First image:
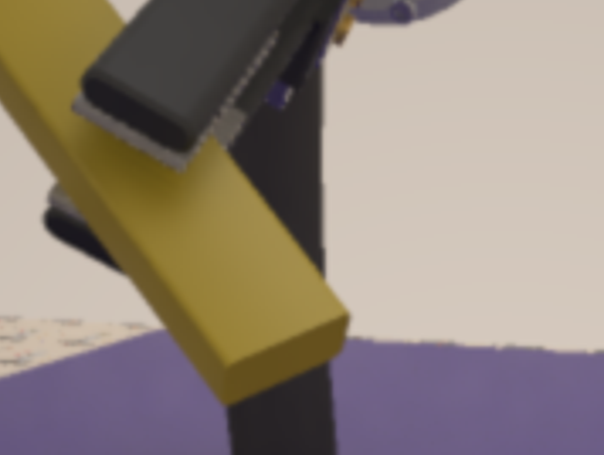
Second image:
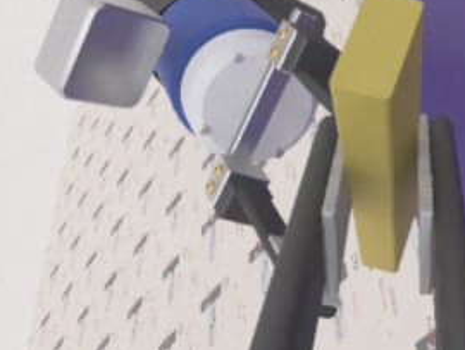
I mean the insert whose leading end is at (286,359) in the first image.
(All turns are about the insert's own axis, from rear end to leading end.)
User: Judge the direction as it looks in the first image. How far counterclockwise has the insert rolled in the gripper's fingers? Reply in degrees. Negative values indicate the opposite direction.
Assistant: 15.9
